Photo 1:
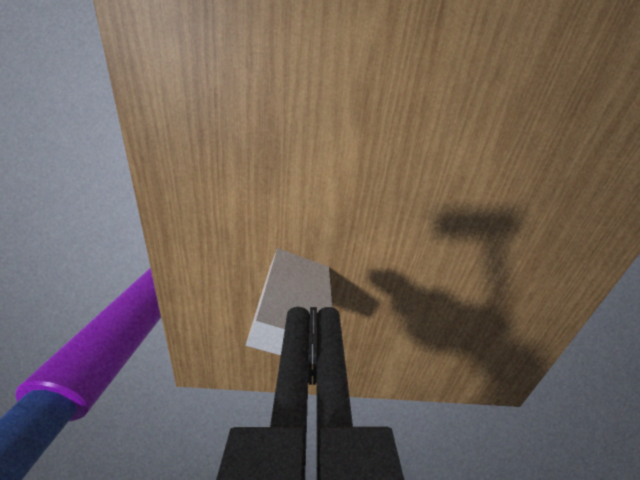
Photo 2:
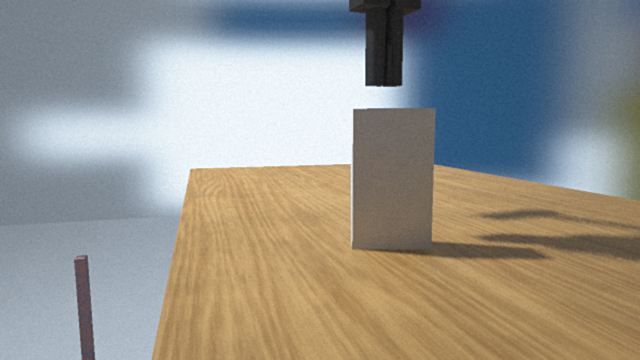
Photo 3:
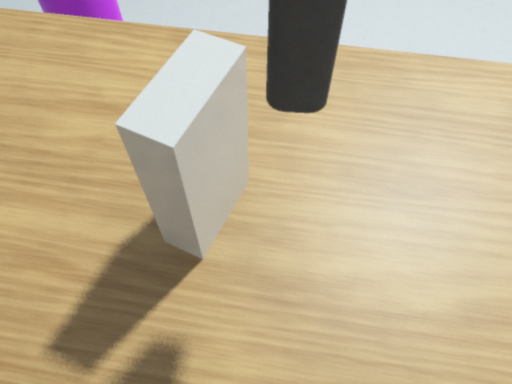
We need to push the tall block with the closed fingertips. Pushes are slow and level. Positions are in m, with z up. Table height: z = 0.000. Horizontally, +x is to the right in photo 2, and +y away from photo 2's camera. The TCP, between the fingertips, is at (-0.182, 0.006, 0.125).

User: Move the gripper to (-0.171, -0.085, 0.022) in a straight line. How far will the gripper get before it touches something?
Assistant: About 0.033 m
